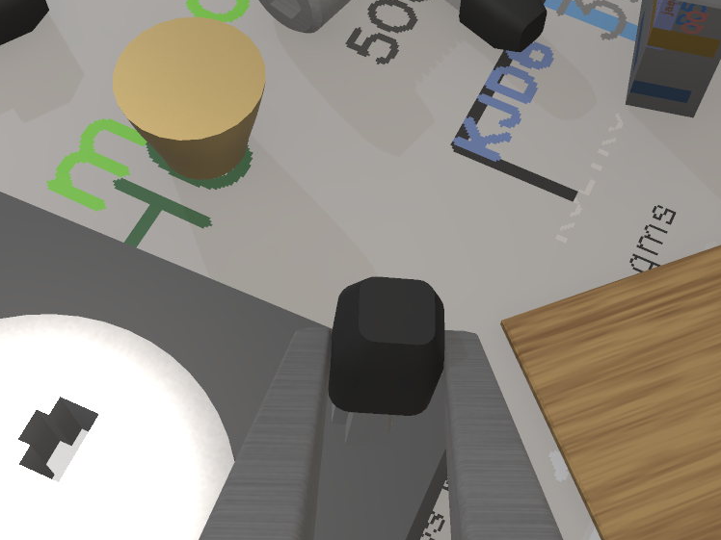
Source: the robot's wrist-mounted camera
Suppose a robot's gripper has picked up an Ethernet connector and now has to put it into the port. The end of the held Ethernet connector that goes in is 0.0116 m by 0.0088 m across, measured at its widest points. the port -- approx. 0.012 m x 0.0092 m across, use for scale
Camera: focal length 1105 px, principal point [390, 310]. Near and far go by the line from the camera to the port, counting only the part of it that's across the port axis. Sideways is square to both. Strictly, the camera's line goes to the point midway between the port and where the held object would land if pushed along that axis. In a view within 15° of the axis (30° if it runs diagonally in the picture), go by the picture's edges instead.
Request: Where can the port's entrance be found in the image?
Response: [59, 438]
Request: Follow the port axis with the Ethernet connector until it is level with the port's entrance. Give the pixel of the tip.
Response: [367, 413]
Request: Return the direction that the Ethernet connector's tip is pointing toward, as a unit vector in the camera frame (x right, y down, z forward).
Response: [-0.13, 0.47, 0.87]
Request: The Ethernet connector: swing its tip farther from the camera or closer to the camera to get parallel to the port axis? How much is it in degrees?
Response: 0°
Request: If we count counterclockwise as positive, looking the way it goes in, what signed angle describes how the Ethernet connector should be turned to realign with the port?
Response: -23°
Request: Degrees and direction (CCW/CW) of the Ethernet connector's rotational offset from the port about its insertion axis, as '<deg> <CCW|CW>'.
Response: 23 CCW
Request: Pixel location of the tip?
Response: [367, 411]
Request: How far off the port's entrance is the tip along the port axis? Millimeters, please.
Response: 0.8 mm
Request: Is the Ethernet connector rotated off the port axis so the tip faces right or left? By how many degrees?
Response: Left, 7°
